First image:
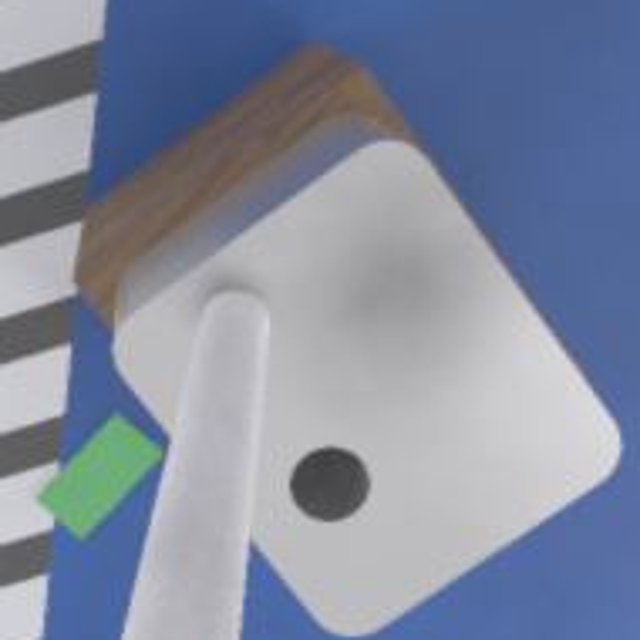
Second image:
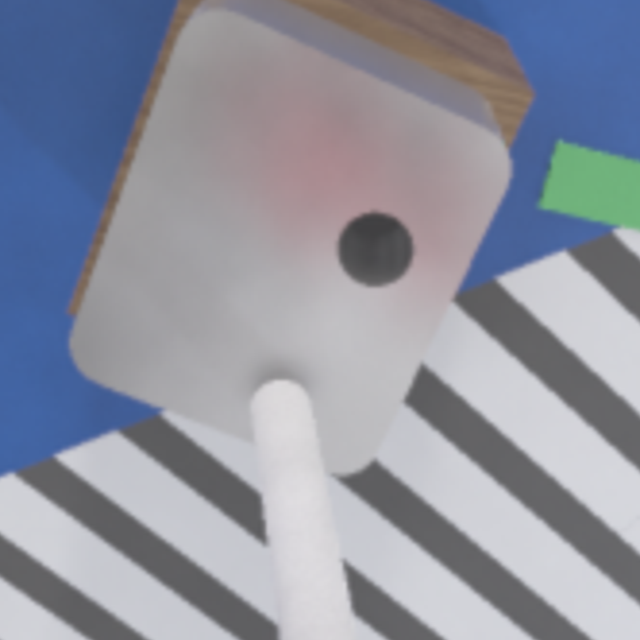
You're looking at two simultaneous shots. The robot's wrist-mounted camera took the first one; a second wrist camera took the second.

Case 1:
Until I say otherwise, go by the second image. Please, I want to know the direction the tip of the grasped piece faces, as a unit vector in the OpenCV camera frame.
[-0.16, -0.54, 0.83]

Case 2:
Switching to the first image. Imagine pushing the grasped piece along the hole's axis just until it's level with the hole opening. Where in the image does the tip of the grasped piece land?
x=234, y=317

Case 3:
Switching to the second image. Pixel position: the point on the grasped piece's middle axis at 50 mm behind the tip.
x=309, y=583

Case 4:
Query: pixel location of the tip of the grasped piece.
x=280, y=406

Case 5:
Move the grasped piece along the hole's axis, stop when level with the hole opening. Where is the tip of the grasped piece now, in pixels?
x=281, y=400

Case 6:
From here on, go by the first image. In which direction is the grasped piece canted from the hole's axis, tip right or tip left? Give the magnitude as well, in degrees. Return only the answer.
right, 9°

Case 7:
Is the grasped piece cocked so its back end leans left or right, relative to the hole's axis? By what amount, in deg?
left, 9°

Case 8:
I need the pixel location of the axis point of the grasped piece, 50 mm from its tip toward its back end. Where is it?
x=206, y=493

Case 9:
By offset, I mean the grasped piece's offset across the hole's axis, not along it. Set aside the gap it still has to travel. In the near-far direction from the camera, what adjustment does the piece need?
Move it farther from the camera.

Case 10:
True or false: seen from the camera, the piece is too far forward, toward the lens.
True

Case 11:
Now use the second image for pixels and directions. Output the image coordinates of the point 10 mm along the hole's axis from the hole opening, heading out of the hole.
x=376, y=269

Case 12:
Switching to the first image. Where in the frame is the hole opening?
x=330, y=484

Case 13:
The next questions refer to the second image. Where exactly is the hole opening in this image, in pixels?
x=375, y=250

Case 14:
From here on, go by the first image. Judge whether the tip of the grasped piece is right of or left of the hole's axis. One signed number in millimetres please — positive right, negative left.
-6

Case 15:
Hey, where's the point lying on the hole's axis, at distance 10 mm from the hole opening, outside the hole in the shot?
x=341, y=514

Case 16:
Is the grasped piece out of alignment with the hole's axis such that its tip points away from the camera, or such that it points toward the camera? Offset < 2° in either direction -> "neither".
neither

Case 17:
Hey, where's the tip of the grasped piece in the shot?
x=235, y=322

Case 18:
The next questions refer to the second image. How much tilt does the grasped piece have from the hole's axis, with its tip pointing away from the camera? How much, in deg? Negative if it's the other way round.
-5
